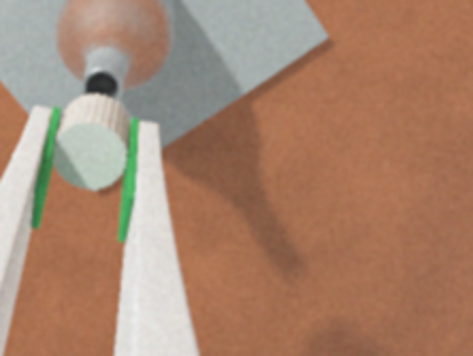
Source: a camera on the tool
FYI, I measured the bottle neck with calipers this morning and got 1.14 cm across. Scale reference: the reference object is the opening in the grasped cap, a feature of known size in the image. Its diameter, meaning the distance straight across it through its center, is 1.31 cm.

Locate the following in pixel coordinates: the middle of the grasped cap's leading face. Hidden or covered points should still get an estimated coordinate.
(95,126)

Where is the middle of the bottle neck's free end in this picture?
(101,88)

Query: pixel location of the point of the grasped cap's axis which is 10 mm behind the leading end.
(92,143)

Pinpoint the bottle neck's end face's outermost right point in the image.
(121,92)

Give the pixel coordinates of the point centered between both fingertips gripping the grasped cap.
(93,134)

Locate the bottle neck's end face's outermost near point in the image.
(105,69)

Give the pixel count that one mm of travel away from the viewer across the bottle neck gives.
3.4

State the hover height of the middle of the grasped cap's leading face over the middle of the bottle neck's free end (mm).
25

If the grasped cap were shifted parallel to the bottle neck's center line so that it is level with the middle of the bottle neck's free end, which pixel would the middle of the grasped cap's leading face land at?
(103,90)

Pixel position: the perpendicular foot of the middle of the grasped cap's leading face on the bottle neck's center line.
(93,124)

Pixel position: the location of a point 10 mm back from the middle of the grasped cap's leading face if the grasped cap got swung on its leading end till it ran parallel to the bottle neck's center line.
(92,143)

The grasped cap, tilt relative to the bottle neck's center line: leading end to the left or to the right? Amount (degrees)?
0°

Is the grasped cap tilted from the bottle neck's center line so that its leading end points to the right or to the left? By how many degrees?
0°

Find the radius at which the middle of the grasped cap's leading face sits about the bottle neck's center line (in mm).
1
